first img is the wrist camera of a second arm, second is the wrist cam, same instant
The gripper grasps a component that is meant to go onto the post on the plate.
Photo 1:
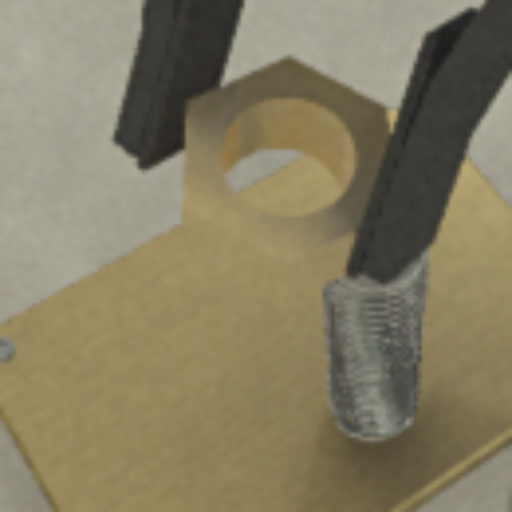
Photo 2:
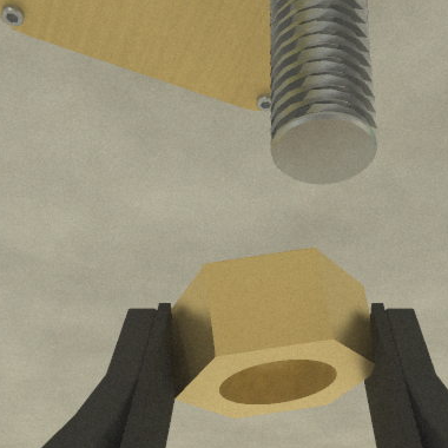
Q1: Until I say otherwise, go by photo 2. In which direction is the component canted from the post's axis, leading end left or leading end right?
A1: left

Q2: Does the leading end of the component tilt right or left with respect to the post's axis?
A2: left

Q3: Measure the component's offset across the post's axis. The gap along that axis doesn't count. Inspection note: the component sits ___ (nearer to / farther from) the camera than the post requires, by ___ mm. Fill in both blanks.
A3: Farther from, 9.7 mm

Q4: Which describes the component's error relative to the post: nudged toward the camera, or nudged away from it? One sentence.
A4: It's nudged away from the camera.
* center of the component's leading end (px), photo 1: (280, 204)
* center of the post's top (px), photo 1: (375, 243)
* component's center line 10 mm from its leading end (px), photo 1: (286, 169)
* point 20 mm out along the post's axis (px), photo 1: (375, 170)
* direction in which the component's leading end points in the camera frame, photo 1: [-0.19, 0.55, 0.81]
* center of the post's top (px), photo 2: (324, 153)
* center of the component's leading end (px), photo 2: (264, 298)
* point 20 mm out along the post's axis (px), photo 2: (328, 274)
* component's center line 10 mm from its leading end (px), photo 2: (274, 360)
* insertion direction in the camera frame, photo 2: [0.00, -0.93, 0.38]
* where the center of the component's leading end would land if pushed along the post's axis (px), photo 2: (265, 195)
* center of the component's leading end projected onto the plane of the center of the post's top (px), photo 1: (286, 271)

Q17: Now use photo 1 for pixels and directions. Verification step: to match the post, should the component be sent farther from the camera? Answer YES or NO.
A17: YES
